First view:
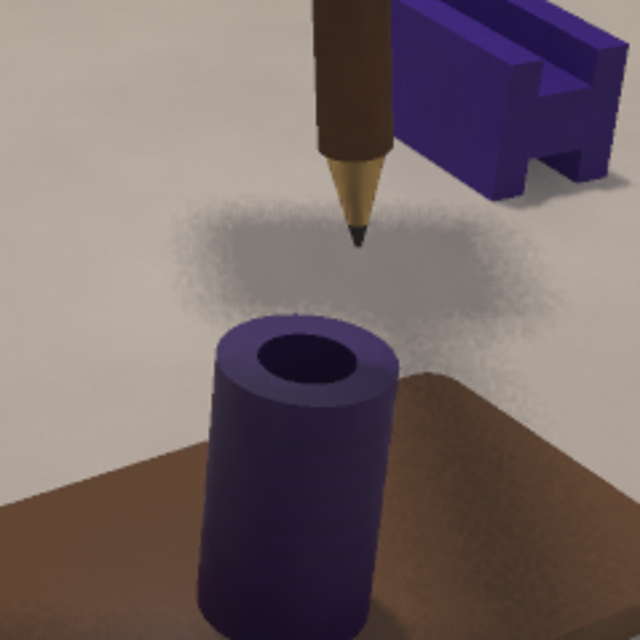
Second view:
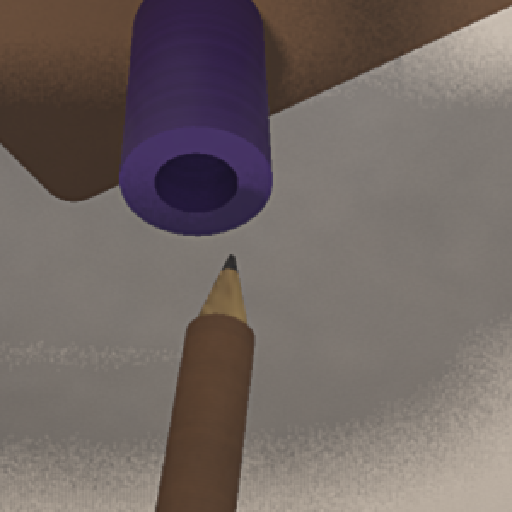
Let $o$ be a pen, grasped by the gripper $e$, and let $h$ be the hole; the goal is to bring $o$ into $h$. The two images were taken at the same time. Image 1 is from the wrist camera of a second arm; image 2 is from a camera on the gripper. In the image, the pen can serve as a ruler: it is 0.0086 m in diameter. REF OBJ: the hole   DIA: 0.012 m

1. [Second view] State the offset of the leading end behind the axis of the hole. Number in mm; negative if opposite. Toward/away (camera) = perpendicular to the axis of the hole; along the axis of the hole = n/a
-1.2

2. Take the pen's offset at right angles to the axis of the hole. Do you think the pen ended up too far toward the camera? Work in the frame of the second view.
Yes

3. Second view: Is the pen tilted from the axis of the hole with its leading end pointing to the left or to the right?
right

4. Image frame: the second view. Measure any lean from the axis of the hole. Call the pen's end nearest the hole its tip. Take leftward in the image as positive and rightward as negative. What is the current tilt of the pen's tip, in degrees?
-7°

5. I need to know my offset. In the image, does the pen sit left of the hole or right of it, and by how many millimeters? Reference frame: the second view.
Right of it, 4.8 mm

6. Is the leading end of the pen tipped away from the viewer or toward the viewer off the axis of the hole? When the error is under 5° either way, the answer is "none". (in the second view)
none
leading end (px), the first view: (358, 245)
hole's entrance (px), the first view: (307, 358)
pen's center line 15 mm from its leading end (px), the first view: (354, 128)
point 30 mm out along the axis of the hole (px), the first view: (330, 128)
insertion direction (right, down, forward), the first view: [-0.04, 0.88, 0.47]
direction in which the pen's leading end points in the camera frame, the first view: [0.08, 0.88, 0.46]
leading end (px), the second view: (231, 256)
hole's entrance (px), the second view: (196, 183)
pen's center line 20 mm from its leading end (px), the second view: (213, 386)
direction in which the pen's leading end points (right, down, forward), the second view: [0.13, -0.58, 0.80]
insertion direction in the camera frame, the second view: [0.00, -0.59, 0.81]
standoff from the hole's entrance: 14.6 mm
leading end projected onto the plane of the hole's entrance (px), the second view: (230, 177)
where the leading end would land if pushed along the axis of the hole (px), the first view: (346, 354)

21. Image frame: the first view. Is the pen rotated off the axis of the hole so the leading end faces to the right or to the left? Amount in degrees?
right, 7°

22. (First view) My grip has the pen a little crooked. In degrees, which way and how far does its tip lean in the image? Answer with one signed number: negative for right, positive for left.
-7°
